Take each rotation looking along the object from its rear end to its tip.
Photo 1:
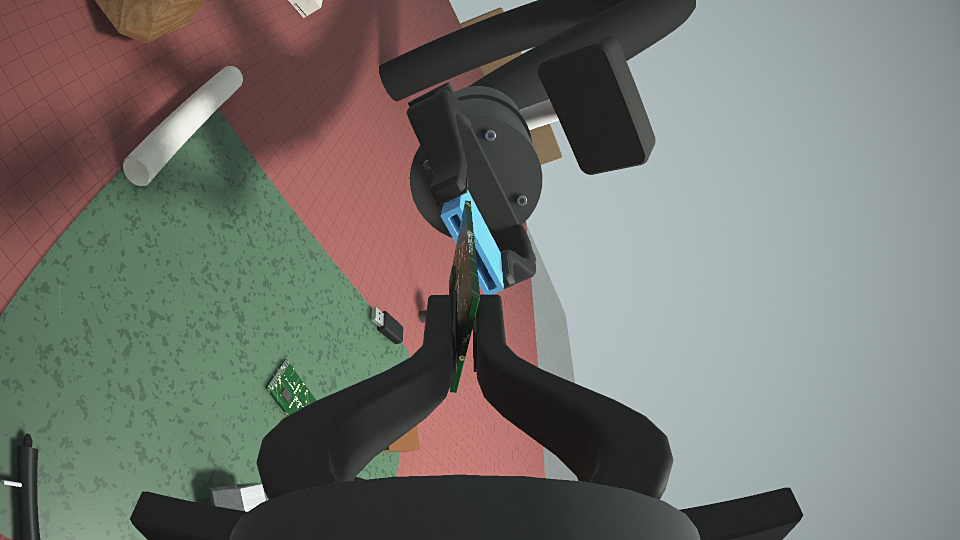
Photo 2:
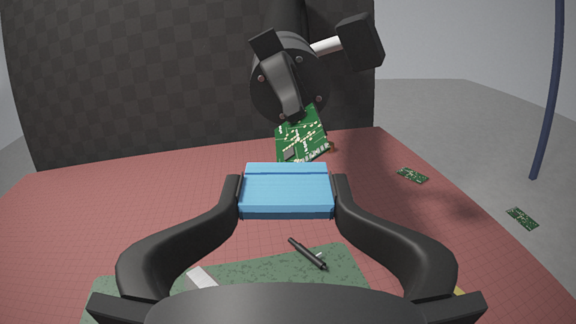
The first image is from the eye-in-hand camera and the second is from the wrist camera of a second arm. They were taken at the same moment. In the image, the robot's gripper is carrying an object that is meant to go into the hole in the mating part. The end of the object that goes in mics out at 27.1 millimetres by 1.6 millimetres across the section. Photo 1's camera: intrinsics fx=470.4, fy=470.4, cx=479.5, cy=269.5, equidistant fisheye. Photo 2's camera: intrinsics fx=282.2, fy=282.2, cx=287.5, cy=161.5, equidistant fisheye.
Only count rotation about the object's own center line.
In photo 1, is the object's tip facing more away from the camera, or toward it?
Away

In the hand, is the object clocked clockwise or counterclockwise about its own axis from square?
Clockwise
